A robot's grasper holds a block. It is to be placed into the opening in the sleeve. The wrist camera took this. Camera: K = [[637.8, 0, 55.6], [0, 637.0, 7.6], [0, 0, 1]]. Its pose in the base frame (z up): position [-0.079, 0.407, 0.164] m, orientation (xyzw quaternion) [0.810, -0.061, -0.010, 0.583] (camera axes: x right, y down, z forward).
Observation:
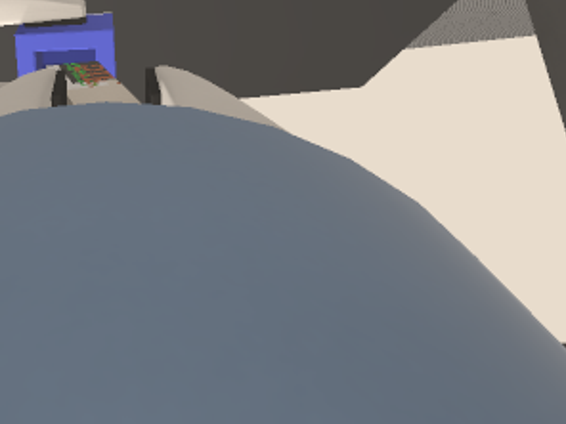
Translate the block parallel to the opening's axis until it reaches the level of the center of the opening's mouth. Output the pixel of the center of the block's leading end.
(73, 62)
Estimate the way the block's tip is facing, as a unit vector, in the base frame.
[-0.28, -0.82, -0.50]
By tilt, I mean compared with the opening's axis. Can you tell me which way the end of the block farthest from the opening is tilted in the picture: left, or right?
Right
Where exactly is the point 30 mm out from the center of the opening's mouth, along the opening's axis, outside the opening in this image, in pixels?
(60, 100)
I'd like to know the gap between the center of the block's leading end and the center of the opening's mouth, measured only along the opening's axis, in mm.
13.1
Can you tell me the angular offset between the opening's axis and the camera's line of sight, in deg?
18.3
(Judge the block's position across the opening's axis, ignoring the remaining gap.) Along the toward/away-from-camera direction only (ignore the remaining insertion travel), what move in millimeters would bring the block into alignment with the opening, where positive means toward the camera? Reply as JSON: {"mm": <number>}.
{"mm": -2.1}
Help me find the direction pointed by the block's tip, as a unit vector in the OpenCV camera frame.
[-0.22, -0.19, 0.96]
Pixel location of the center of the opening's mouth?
(66, 67)
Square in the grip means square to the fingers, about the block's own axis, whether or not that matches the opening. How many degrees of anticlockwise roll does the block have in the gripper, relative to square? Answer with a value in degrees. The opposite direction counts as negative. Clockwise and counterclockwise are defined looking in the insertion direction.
0.1
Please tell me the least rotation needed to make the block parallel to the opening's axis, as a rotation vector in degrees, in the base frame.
[0, -9, 14]
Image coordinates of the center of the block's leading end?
(71, 75)
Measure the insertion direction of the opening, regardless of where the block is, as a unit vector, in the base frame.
[0.00, -0.86, -0.52]
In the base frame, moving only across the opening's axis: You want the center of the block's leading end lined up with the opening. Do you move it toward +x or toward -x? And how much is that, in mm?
2.6 mm -x
